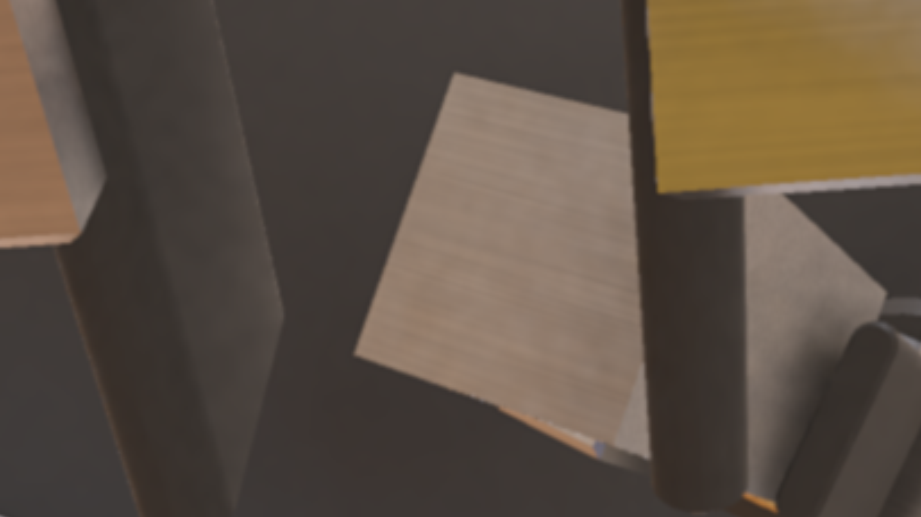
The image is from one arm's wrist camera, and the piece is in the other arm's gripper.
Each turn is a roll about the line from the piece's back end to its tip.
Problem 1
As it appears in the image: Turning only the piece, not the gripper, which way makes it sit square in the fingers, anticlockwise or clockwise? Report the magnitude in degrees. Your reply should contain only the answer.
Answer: 7° clockwise

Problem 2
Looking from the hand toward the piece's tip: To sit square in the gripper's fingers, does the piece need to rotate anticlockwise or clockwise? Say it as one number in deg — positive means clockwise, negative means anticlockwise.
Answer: -7
